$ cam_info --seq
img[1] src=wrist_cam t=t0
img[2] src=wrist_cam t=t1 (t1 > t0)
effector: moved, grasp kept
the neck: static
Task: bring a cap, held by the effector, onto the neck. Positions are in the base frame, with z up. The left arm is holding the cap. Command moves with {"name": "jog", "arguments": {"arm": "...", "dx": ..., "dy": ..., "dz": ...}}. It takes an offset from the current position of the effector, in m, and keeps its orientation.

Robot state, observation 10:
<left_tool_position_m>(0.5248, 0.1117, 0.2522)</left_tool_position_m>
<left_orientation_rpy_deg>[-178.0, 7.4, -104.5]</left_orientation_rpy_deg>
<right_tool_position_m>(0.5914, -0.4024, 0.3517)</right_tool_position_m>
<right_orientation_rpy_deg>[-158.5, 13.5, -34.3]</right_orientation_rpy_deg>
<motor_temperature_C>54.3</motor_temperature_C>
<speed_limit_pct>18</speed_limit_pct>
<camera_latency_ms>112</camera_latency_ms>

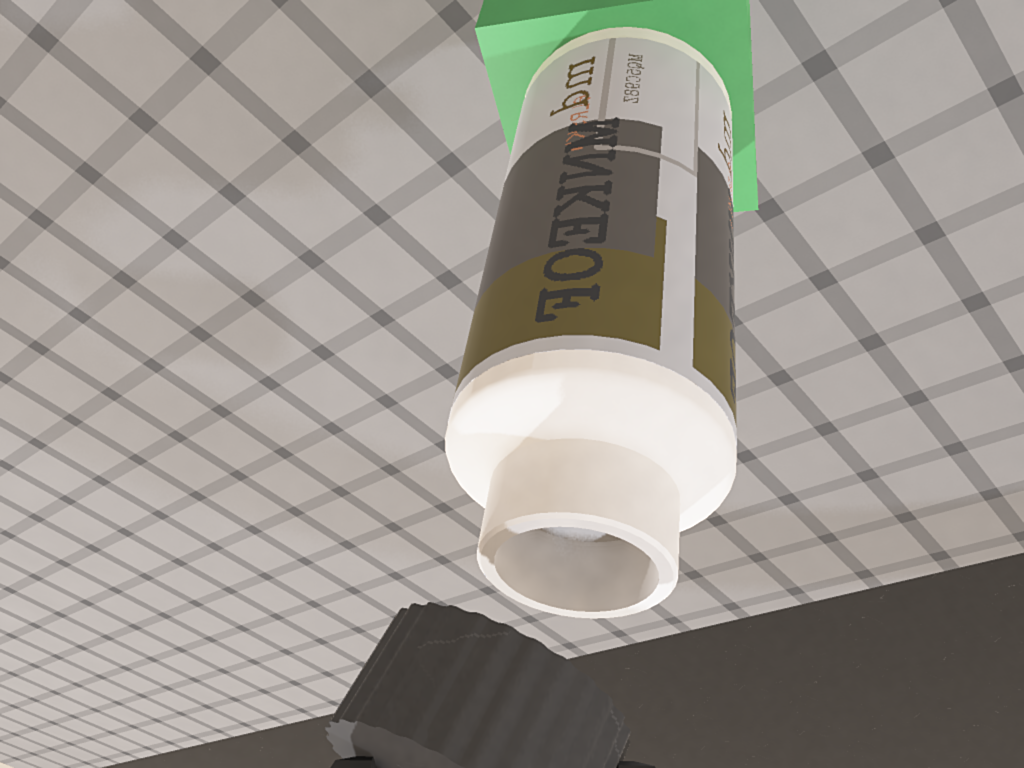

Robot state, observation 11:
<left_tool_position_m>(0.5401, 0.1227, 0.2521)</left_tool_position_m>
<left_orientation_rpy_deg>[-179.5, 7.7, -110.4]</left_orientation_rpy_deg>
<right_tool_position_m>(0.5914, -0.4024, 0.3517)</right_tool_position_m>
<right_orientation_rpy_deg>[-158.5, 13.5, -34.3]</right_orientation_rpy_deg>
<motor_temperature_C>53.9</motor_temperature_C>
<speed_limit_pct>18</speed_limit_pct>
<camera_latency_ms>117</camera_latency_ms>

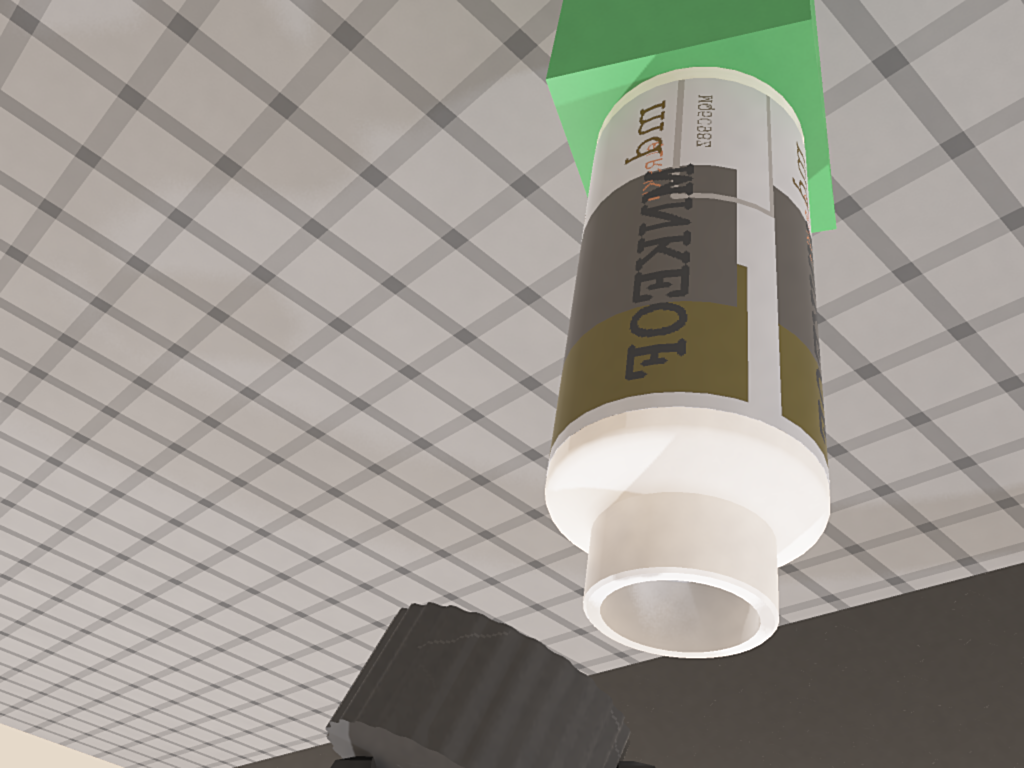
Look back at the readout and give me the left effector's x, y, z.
(0.5401, 0.1227, 0.2521)
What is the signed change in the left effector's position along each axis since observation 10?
(0.0153, 0.0110, -0.0001)
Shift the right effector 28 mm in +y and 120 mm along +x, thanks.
{"name": "jog", "arguments": {"arm": "right", "dx": 0.1200, "dy": 0.0280, "dz": 0.0000}}
